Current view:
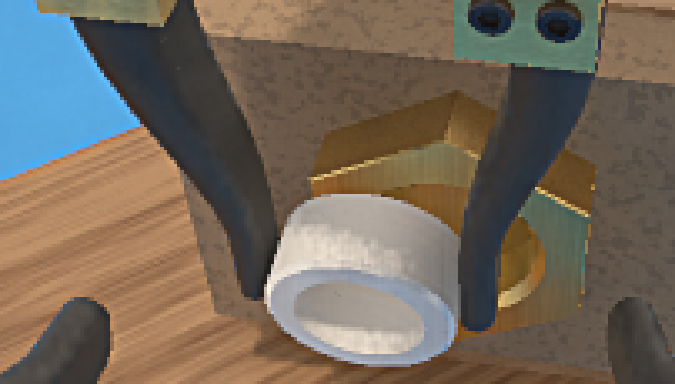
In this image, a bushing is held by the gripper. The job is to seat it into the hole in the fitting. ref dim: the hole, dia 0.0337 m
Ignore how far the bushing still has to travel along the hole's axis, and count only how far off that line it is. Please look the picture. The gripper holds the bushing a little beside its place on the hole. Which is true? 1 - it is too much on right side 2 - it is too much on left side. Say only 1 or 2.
2
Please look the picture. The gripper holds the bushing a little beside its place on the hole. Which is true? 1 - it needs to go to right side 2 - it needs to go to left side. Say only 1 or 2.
1
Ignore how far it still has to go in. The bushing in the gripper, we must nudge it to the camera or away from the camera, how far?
Away from the camera, 12 mm.
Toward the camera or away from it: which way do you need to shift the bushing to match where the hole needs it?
Away
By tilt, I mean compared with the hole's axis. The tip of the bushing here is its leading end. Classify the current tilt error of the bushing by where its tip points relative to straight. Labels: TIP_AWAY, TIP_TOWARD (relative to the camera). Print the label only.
TIP_TOWARD
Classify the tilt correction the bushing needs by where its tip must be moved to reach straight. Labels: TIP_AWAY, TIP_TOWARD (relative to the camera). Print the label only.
TIP_AWAY
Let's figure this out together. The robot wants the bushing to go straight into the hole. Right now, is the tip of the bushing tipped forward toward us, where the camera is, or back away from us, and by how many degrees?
Forward toward us, 5.3 degrees.
